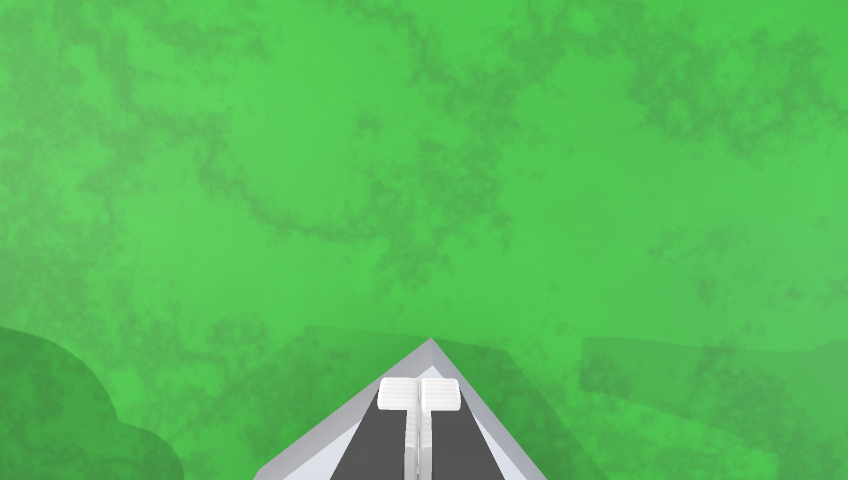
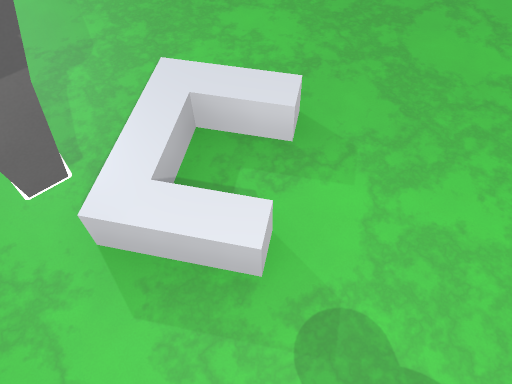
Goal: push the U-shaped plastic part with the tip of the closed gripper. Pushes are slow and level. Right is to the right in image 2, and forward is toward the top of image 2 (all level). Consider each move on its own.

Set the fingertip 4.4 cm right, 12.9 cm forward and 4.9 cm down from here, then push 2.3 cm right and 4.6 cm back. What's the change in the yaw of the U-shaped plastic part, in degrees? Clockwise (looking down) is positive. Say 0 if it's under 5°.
18

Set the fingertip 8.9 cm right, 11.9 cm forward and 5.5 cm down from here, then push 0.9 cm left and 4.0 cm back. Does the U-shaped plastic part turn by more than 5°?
Yes.

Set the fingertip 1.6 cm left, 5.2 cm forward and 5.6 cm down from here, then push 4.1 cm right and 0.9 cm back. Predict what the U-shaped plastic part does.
It slides, and turns counterclockwise by about 15° (seen from above).
